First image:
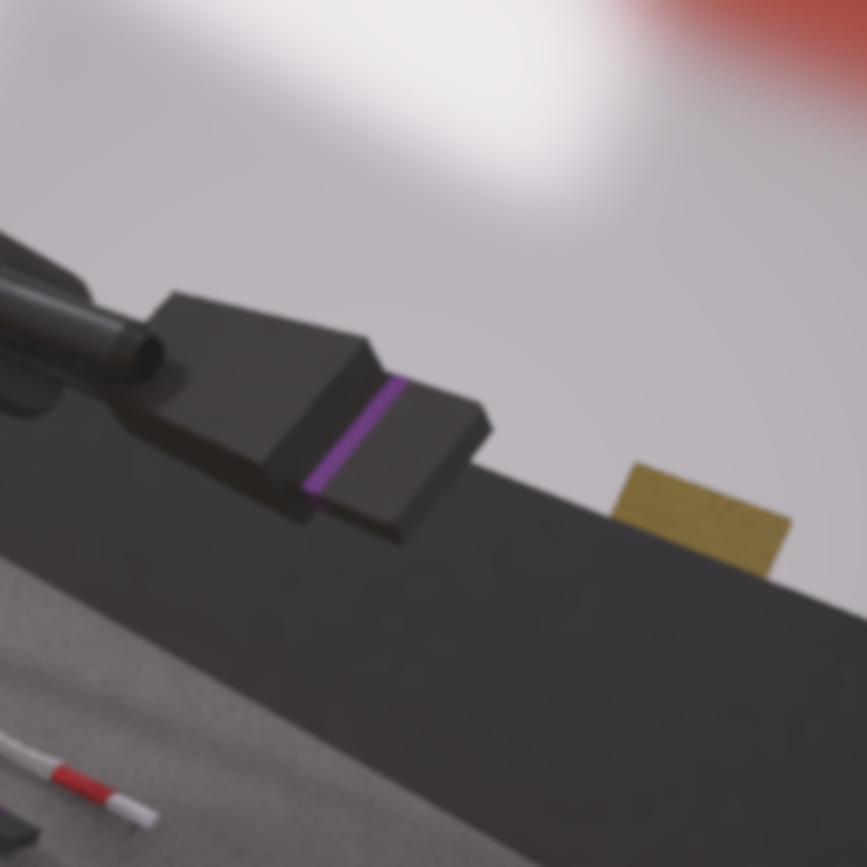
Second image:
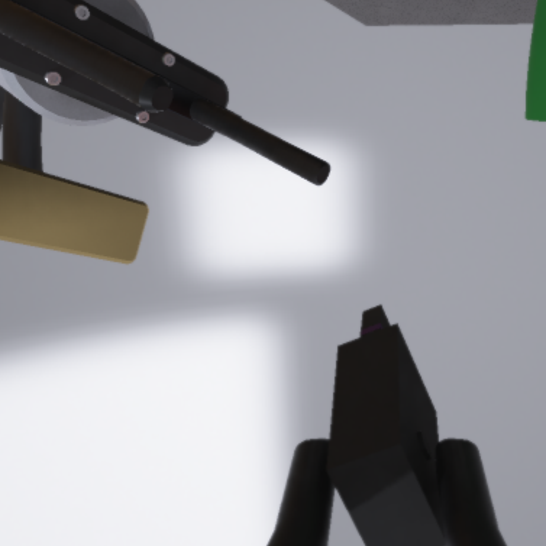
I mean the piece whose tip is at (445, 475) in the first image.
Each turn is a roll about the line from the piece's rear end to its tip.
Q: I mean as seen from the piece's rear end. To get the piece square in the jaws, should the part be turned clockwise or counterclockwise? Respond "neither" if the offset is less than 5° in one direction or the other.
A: Clockwise

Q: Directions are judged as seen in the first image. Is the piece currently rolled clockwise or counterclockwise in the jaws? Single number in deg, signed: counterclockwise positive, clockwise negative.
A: -22

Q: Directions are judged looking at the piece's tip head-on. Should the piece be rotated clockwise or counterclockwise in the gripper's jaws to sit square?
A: Counterclockwise
